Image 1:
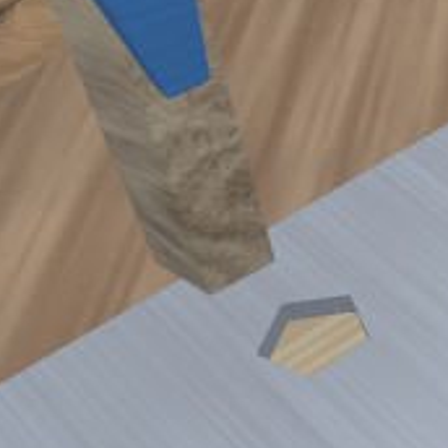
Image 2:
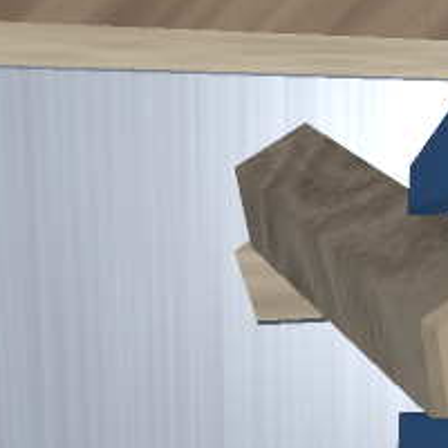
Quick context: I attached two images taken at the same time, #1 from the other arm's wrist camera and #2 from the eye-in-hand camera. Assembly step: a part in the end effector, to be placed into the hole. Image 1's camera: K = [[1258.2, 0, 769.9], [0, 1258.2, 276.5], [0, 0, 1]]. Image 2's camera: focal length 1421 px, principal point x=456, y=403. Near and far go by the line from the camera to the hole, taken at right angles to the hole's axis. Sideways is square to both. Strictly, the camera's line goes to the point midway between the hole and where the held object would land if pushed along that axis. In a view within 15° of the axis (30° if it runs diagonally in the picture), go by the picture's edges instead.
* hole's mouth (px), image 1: x=313, y=333
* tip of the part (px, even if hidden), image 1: x=219, y=251
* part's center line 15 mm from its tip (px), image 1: x=196, y=181
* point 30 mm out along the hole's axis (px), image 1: x=252, y=176
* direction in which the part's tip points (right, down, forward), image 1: [-0.15, 0.58, 0.80]
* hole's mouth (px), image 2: x=295, y=270
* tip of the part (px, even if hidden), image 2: x=294, y=190
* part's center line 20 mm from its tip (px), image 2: x=358, y=240
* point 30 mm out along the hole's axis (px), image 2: x=388, y=301
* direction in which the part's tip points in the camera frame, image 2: [-0.42, -0.38, 0.82]
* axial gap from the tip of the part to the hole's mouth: 1.25 cm
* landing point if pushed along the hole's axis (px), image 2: x=260, y=184
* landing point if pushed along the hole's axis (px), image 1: x=246, y=312
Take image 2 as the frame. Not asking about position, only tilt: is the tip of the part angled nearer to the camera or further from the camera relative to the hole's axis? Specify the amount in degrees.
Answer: 3° nearer
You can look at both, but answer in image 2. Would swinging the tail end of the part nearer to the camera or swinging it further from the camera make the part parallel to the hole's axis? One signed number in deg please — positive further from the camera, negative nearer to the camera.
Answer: -3
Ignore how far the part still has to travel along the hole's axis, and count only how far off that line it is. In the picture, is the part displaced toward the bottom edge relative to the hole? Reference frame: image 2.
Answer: No
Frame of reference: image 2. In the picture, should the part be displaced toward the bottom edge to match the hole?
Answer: Yes
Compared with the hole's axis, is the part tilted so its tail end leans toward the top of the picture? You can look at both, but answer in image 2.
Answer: no
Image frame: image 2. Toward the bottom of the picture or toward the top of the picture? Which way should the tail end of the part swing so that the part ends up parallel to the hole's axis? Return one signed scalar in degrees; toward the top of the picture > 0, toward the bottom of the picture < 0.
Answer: 11
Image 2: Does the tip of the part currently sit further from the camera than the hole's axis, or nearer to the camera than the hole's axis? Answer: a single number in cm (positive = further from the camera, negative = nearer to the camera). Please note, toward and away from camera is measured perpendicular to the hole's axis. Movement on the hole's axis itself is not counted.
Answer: -0.69
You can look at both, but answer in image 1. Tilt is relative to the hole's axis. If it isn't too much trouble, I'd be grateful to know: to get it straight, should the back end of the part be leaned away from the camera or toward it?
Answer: Away
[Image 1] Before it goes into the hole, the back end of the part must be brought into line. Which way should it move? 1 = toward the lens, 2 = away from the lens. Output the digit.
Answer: 2
